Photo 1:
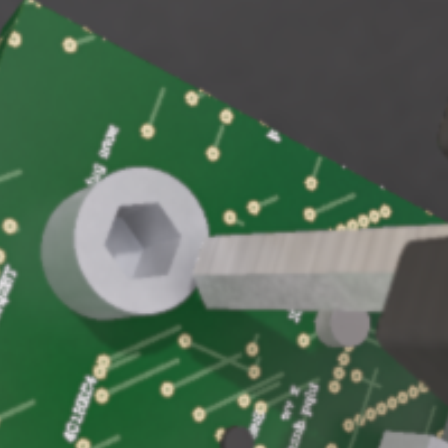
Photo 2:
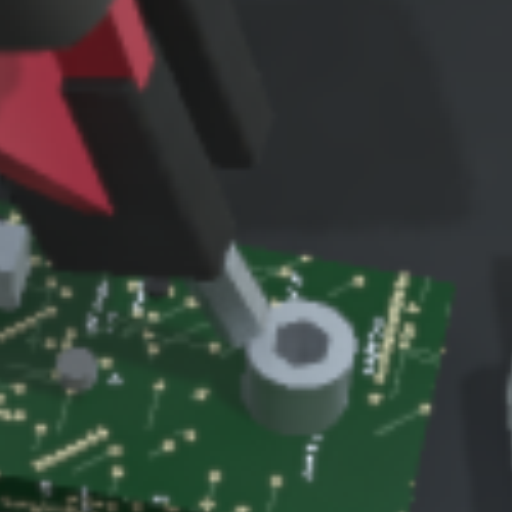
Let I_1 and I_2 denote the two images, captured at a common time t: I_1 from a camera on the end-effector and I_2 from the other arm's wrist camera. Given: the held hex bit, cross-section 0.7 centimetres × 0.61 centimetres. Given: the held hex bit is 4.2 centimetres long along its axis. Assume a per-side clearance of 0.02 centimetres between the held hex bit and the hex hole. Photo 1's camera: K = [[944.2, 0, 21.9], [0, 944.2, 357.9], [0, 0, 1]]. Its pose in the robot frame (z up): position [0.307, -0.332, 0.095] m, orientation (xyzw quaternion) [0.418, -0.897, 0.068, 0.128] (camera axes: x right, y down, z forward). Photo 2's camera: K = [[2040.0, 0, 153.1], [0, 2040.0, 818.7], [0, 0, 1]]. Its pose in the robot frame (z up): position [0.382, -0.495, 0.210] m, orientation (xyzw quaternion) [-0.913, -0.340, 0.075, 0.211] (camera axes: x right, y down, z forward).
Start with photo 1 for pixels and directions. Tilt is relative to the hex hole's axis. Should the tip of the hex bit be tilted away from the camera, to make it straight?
Yes

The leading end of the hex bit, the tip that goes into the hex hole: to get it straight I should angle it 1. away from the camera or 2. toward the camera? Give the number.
1

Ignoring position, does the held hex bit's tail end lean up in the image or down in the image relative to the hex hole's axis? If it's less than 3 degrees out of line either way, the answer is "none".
Down

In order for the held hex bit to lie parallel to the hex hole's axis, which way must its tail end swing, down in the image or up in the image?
Up

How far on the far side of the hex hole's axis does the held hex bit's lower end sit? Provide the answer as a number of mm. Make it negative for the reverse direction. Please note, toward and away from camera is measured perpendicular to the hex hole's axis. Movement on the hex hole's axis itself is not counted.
+5

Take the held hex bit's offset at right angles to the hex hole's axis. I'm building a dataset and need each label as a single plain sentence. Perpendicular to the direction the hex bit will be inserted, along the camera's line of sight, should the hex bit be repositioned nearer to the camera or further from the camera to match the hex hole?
It should be repositioned nearer to the camera.

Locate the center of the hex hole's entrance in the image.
[143, 240]

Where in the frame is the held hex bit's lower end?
[214, 271]

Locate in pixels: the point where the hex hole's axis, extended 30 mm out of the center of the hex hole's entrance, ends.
[356, 170]

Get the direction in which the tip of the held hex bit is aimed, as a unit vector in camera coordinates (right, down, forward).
[-0.65, -0.06, 0.76]

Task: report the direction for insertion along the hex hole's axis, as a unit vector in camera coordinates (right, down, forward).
[-0.29, 0.01, 0.96]

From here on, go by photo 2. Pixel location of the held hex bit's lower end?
[245, 324]

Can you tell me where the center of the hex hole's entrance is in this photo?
[301, 343]

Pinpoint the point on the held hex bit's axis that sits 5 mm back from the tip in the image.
[229, 298]

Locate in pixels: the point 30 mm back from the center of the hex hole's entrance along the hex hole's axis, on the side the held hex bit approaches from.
[321, 158]

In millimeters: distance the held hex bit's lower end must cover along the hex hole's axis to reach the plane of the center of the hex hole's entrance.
1 mm

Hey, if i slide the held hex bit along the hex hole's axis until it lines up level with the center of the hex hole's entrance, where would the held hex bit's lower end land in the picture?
[245, 331]

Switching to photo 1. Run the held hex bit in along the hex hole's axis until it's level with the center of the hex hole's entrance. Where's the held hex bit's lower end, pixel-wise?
[207, 273]

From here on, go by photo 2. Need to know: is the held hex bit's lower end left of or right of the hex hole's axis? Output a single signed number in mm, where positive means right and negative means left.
-7

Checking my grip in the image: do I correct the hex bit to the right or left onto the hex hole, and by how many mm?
Right, 7 mm

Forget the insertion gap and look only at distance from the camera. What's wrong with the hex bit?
Too far from the camera.

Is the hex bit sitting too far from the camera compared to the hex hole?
Yes
